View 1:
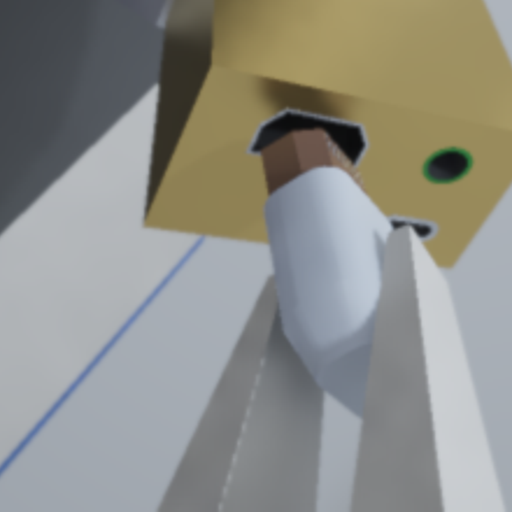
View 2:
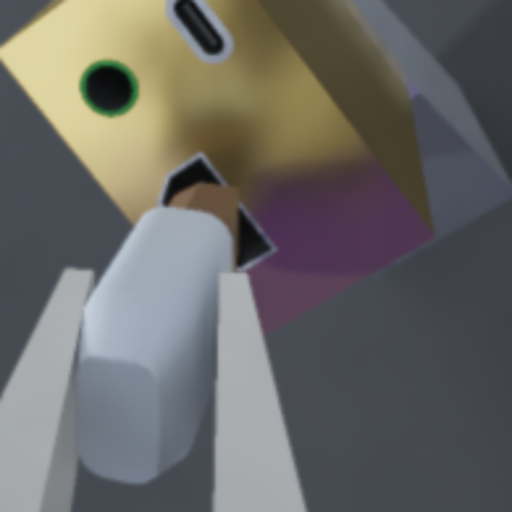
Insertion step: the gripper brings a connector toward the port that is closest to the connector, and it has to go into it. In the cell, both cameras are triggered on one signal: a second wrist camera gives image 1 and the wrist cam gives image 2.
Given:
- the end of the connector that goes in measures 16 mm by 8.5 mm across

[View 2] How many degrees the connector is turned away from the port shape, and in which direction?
38° clockwise
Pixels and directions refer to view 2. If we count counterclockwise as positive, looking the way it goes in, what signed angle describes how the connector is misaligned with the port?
-38°
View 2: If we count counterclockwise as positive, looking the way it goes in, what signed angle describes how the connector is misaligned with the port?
-38°
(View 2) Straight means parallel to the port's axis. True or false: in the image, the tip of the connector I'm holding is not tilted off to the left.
True
